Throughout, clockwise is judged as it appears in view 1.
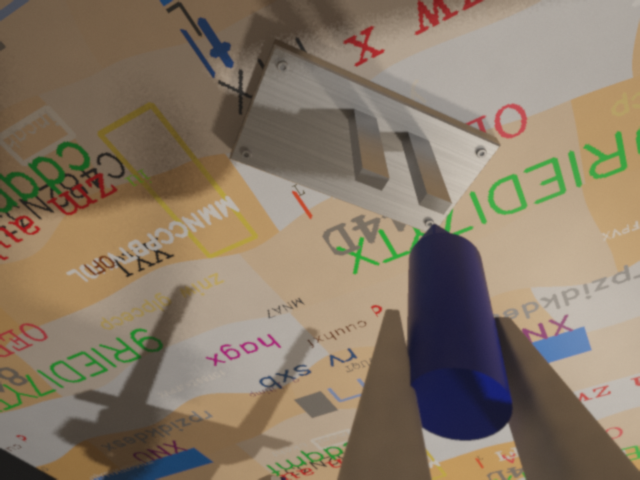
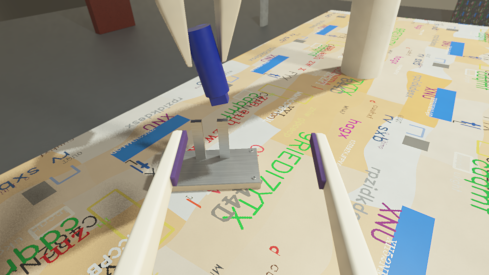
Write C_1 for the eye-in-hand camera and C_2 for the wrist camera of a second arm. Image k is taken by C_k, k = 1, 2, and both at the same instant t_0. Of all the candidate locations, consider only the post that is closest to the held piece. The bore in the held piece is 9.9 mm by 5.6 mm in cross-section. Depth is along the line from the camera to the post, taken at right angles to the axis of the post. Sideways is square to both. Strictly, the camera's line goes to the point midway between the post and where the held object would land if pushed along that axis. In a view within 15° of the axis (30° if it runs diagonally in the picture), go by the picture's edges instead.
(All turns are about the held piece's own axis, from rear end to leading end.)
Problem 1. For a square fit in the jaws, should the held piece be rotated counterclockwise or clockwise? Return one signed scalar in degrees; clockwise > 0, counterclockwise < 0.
-25
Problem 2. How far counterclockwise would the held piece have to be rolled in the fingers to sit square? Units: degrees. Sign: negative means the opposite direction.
25
